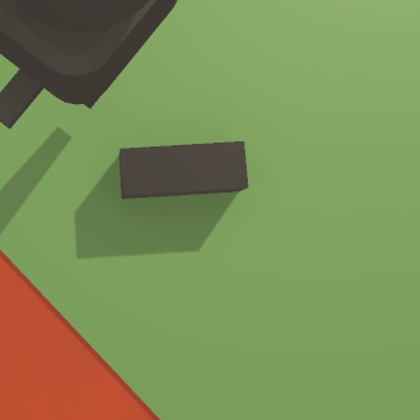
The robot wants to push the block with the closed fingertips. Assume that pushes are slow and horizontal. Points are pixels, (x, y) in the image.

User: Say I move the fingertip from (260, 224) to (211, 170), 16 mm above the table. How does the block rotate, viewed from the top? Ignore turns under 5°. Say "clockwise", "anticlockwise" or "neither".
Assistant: anticlockwise
